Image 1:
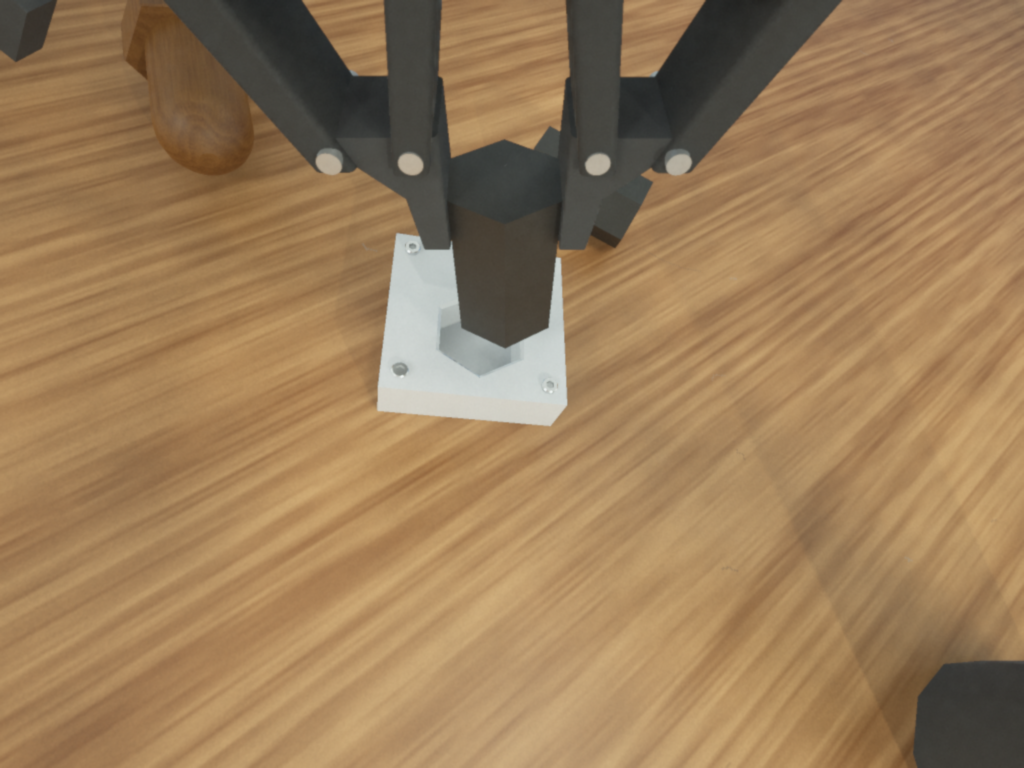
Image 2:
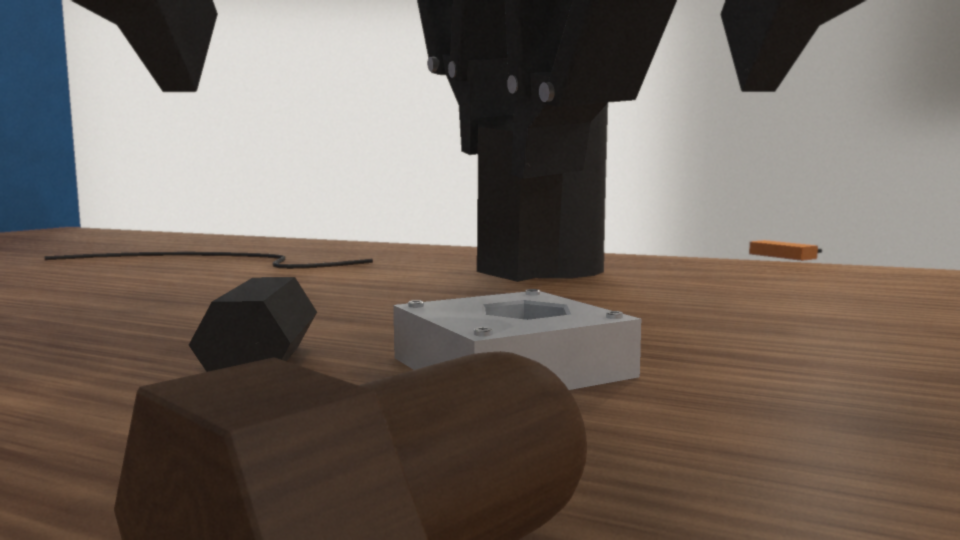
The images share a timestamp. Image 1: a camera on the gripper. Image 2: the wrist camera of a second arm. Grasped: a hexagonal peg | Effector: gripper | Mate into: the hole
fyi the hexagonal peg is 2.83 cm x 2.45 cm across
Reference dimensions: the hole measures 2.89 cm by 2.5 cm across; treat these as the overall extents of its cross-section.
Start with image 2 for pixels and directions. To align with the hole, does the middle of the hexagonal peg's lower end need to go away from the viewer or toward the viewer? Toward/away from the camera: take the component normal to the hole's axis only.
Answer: toward
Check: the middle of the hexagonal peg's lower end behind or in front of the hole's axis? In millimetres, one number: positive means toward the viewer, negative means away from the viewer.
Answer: -3
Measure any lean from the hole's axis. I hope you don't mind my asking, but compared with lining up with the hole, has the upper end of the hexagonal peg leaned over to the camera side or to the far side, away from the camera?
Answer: Camera side
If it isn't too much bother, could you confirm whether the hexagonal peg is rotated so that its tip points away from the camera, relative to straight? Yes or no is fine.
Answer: Yes
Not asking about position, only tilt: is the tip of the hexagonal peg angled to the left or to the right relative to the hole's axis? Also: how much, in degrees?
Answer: left, 1.5 deg
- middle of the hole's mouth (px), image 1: (481, 332)
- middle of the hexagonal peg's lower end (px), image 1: (505, 308)
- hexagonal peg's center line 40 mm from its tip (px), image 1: (504, 194)
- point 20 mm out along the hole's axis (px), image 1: (494, 295)
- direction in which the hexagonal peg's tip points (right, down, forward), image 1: [-0.01, 0.52, 0.85]
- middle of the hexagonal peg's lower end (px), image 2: (516, 264)
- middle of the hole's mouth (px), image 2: (525, 309)
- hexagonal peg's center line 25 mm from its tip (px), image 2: (518, 186)
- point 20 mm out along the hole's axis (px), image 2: (525, 245)
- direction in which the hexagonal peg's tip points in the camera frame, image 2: [-0.01, 0.93, 0.37]
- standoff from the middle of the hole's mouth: 14 mm
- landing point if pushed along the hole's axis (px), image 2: (516, 306)
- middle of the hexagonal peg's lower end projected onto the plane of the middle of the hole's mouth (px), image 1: (495, 332)
